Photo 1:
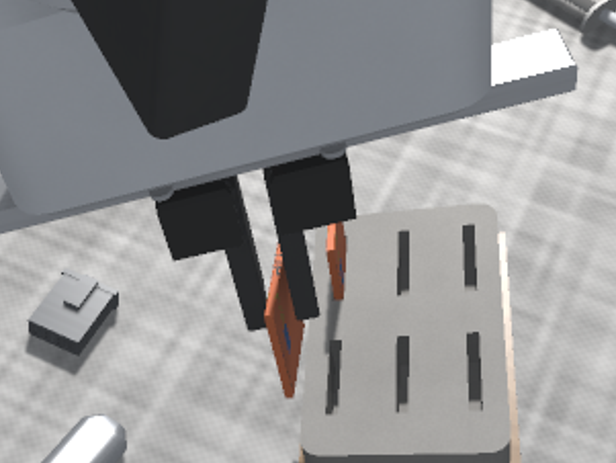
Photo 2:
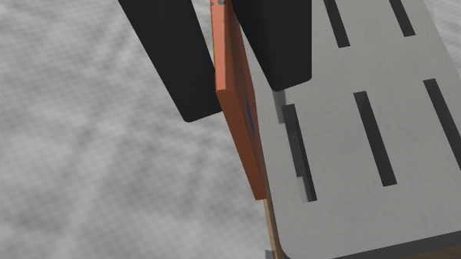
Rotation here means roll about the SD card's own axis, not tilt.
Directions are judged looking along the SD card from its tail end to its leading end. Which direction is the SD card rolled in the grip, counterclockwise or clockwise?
clockwise
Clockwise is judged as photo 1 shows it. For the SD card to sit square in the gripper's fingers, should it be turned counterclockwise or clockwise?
counterclockwise
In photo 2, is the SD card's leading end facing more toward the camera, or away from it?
away
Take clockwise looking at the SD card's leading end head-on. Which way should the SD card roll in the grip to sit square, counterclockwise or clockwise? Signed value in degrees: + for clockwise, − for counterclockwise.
15
